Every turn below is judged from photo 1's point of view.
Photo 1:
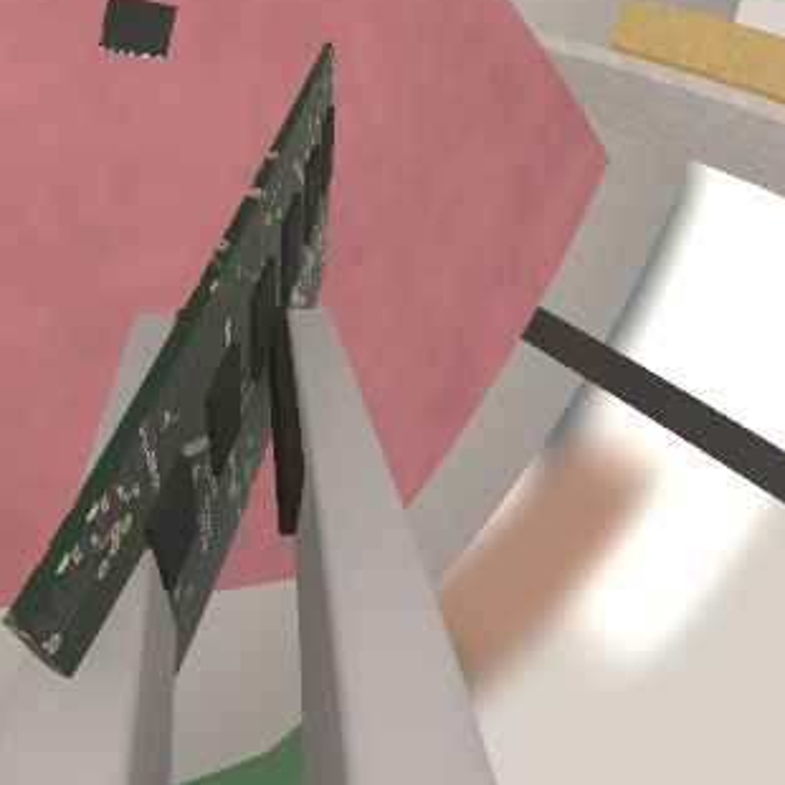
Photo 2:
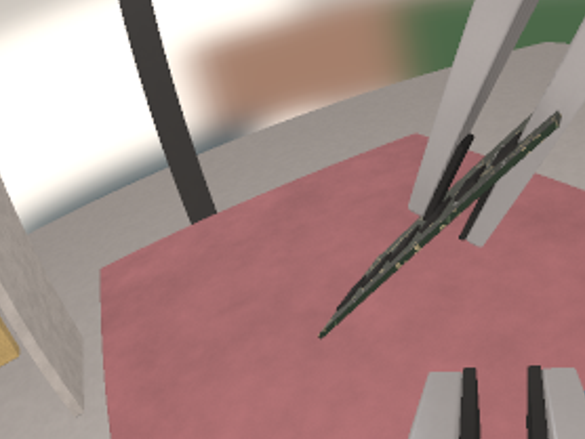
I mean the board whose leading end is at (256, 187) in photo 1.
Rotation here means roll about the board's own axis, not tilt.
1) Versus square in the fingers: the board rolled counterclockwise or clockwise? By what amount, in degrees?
Clockwise, 19°
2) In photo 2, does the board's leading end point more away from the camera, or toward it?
Toward
